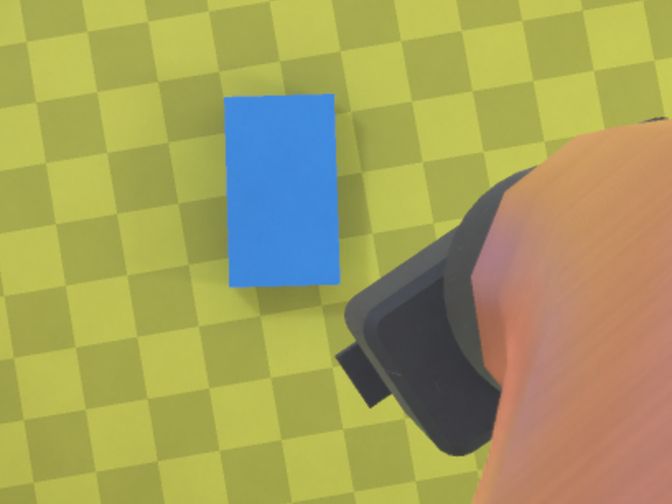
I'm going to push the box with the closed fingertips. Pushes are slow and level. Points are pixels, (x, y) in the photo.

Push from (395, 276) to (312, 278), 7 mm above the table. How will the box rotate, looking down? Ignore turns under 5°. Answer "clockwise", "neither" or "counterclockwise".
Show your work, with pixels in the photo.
In the photo, it goes mostly left.
The center of mass is at (281, 191).
The push's line passes below the center of mass.
Pushing left, below the center of mass, turns it clockwise.
Answer: clockwise
